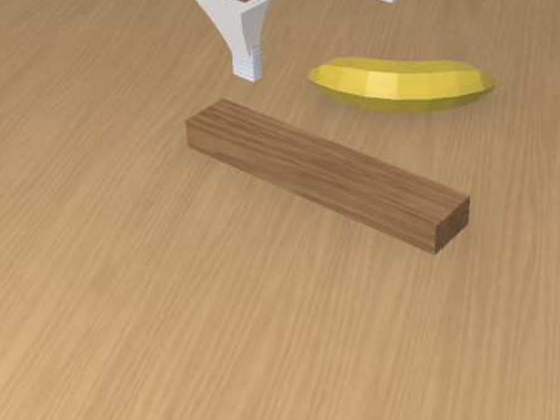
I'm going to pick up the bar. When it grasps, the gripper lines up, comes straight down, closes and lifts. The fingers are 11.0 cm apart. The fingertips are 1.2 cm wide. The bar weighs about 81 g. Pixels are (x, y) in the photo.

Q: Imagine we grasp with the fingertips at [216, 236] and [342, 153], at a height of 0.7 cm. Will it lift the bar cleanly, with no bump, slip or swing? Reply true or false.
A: true
